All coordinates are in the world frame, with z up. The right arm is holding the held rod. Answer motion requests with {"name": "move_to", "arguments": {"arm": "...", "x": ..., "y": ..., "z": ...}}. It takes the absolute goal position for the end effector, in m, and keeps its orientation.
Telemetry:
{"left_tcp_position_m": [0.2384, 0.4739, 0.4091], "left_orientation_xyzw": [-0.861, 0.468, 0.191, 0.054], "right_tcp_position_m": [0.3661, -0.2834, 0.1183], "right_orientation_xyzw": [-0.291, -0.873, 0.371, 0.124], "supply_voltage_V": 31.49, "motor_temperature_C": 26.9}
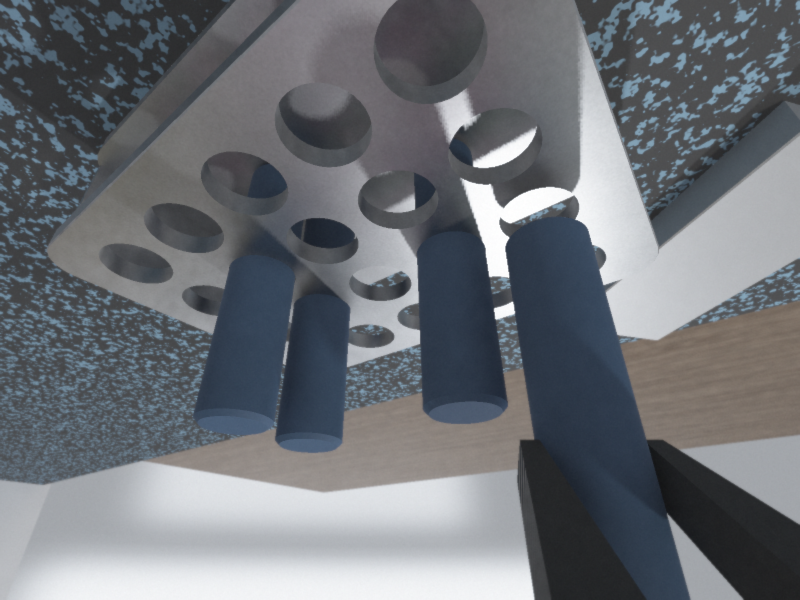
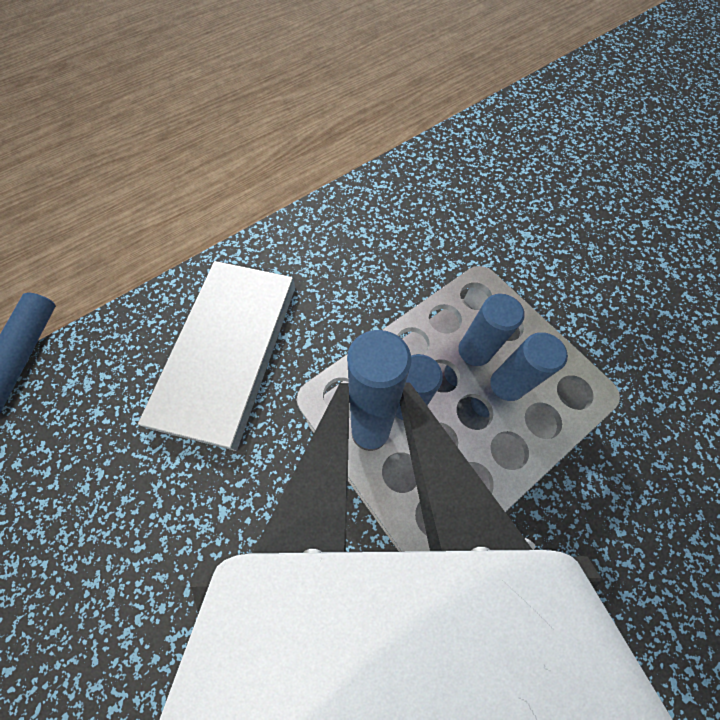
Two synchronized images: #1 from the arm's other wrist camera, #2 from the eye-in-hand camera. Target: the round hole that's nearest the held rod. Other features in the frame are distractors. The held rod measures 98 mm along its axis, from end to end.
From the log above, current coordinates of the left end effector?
[0.2384, 0.4739, 0.4091]
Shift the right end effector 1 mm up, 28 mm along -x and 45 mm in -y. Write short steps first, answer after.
Now at [0.3661, -0.2834, 0.1183]
Move by [-0.0280, -0.0450, 0.0010]
x: 0.3661 - 0.0280 = 0.3381
y: -0.2834 - 0.0450 = -0.3284
z: 0.1183 + 0.0010 = 0.1193
=> {"name": "move_to", "arguments": {"arm": "right", "x": 0.3381, "y": -0.3284, "z": 0.1193}}
